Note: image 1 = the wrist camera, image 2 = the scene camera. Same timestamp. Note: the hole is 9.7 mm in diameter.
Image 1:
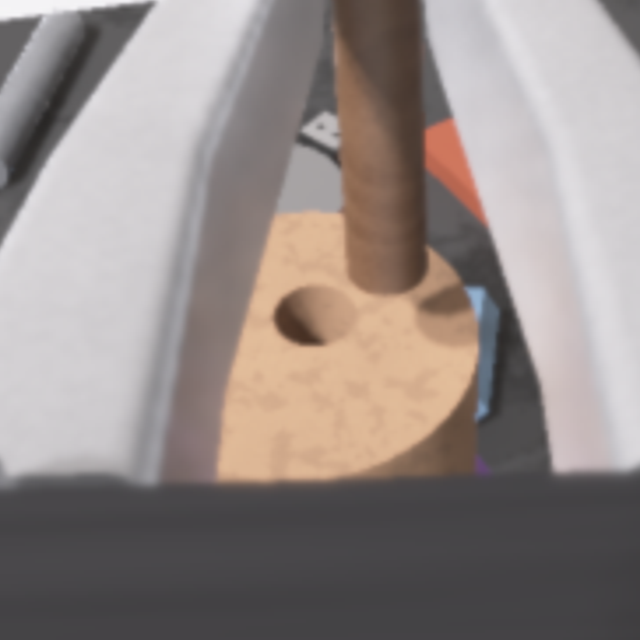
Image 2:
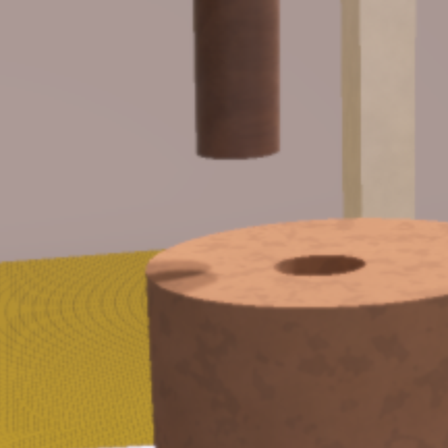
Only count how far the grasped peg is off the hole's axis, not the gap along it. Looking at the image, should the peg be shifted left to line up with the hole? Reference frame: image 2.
No

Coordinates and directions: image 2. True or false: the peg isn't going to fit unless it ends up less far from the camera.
True

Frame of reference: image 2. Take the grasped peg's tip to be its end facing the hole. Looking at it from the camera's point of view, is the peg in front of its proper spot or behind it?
behind

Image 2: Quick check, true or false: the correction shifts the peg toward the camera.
True
